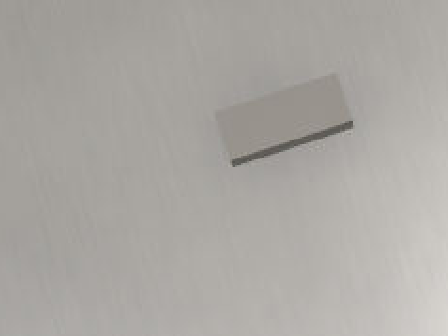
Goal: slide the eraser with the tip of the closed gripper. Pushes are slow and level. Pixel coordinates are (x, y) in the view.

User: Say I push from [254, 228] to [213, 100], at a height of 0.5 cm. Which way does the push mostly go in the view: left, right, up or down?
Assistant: up

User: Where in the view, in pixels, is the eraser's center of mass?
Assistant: [284, 120]

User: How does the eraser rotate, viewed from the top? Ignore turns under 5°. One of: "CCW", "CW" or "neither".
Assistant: CW
